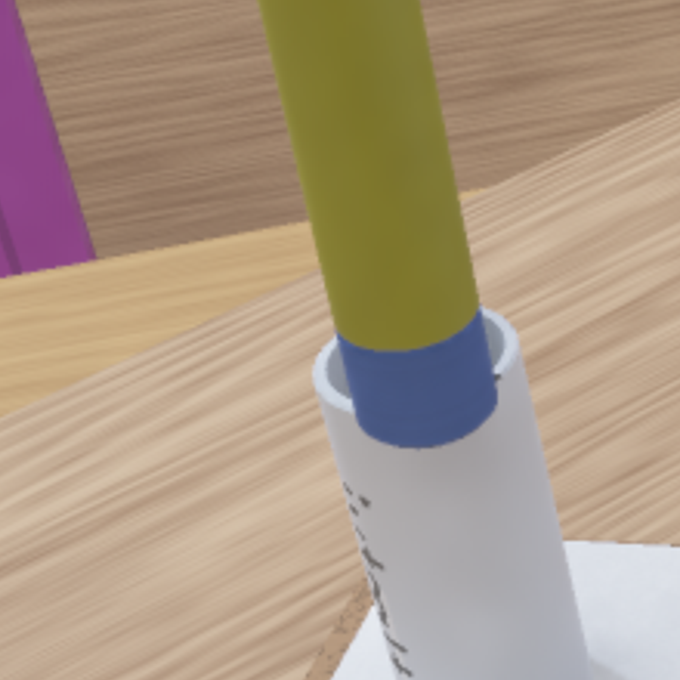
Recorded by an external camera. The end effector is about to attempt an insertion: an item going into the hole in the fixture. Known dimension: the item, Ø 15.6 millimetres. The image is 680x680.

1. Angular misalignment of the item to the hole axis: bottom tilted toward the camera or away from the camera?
Away
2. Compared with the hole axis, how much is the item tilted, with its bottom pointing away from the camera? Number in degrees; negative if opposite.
2
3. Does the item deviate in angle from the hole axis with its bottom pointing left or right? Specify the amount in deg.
1° left
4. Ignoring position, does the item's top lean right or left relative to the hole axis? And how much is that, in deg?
1° right
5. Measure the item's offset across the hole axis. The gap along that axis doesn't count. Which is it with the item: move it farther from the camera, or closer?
Move it farther from the camera, 22 mm.
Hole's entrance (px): (415, 355)
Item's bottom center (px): (428, 412)
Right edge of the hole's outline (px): (504, 336)
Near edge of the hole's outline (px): (427, 402)
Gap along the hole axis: 6 mm
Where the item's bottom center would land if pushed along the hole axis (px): (439, 456)
